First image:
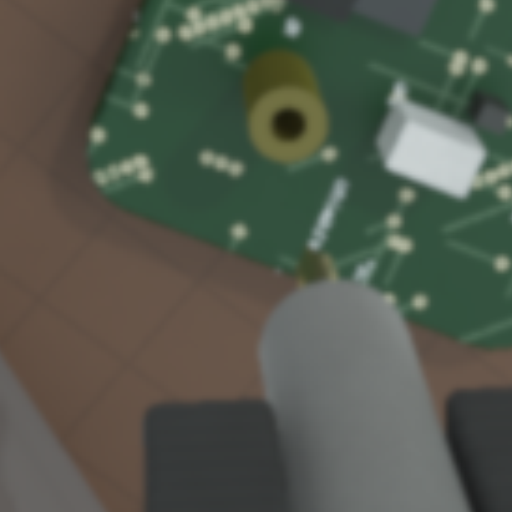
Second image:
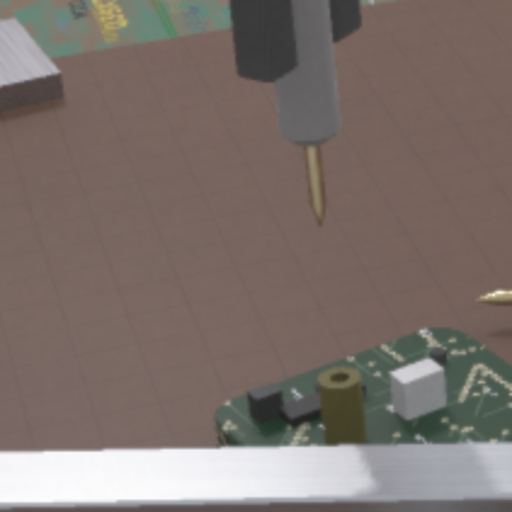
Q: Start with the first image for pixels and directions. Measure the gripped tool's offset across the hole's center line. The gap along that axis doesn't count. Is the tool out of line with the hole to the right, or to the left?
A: left
